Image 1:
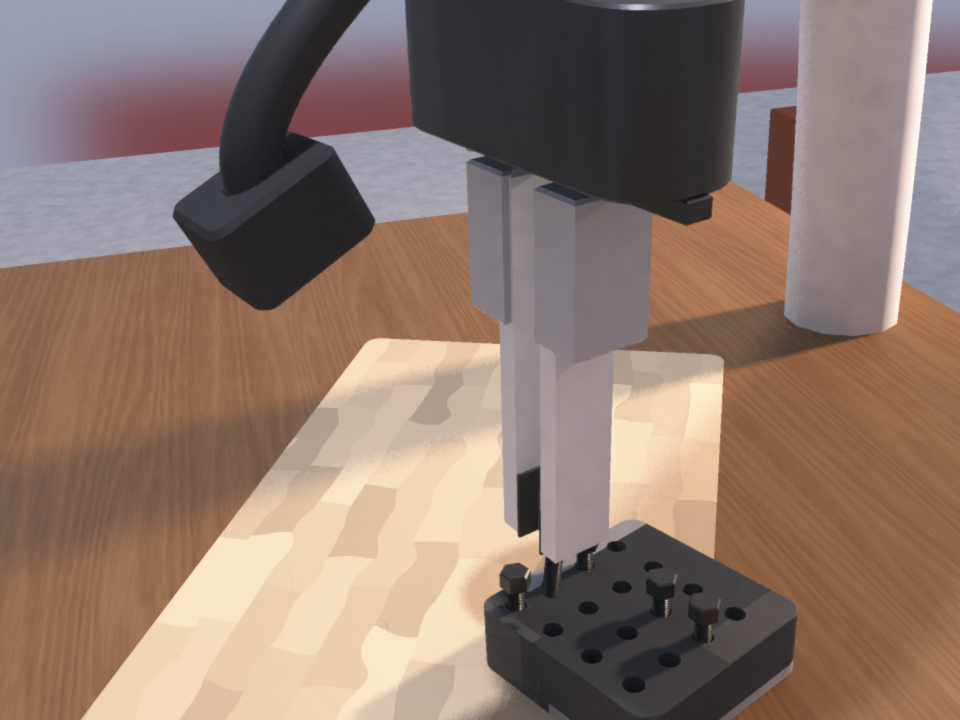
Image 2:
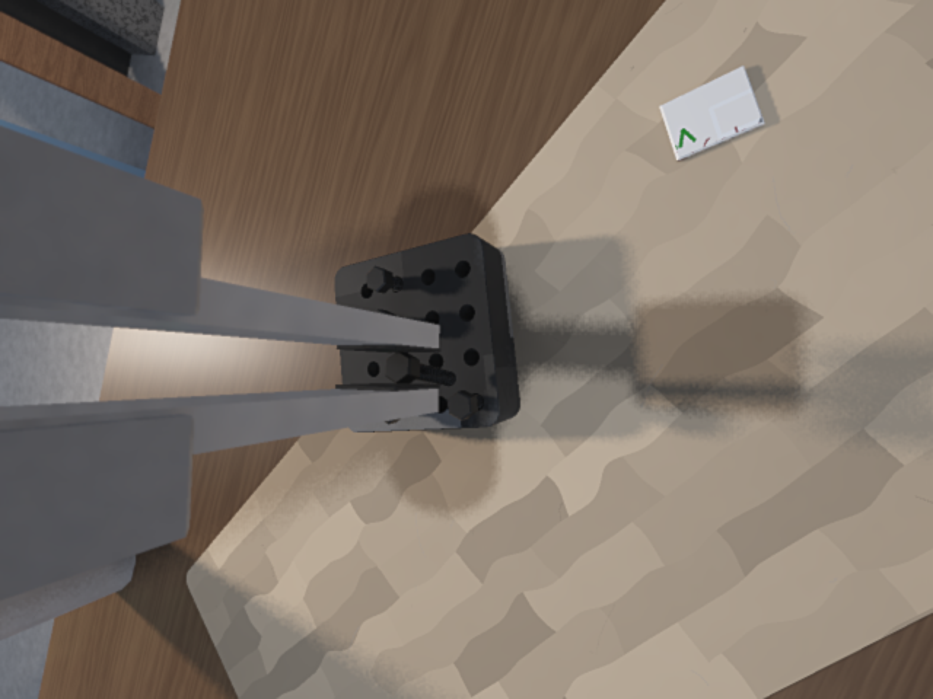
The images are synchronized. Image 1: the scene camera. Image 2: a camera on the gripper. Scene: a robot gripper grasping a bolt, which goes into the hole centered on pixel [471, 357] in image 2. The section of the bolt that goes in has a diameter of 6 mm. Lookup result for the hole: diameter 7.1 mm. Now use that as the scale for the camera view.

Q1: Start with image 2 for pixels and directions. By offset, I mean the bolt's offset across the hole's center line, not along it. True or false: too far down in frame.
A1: True
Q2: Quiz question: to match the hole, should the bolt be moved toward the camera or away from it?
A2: Toward it
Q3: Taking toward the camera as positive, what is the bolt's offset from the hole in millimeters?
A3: -6.0 mm
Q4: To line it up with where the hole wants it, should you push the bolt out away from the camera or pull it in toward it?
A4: Pull in
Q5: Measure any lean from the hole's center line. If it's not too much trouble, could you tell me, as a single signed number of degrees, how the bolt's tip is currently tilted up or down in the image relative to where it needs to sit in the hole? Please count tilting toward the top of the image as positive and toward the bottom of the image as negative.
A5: -9°
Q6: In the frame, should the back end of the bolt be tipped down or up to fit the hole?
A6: down
